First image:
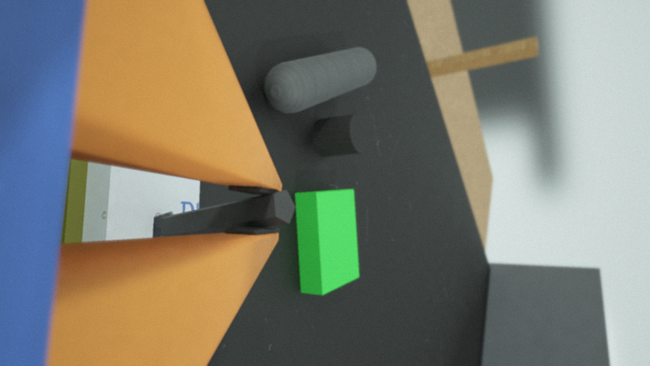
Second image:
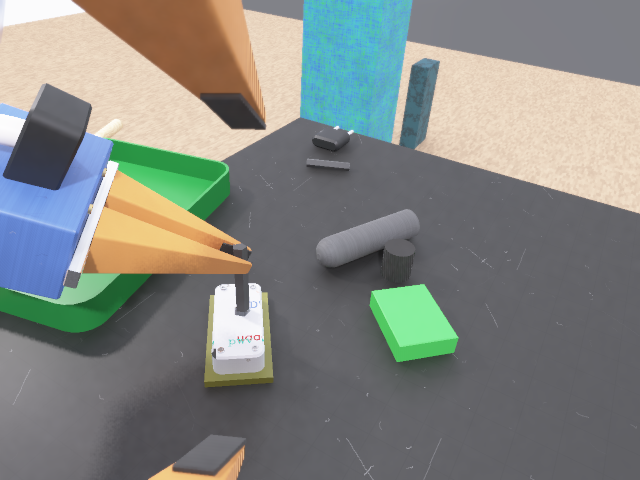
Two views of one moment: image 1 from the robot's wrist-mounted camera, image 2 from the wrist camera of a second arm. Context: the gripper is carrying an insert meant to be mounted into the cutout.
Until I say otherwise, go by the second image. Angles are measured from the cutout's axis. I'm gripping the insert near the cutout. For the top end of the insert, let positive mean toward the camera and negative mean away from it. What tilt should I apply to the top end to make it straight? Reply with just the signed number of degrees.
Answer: 7
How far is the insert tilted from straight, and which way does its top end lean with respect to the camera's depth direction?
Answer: 7 degrees, top end away from the camera
